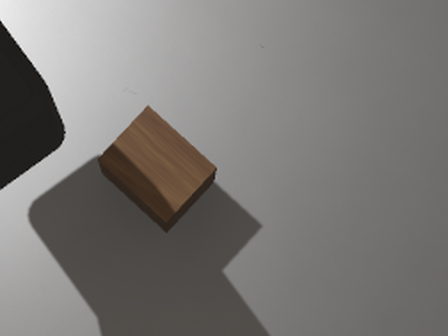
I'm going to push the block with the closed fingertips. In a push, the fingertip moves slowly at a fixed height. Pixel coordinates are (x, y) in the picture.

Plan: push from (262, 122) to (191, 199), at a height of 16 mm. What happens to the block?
It slides, and turns clockwise by about 30° (seen from above).
